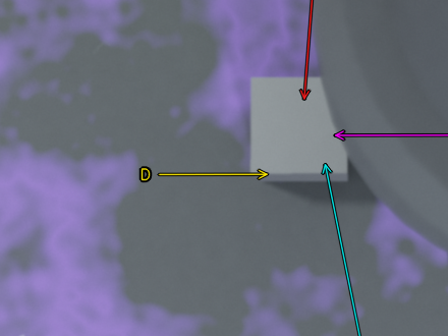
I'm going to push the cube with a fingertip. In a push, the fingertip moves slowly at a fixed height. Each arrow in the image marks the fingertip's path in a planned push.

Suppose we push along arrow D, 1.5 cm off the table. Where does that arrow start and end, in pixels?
From (159, 174) to (266, 174)

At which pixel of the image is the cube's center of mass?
(301, 131)

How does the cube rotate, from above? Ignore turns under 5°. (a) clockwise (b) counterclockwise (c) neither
b
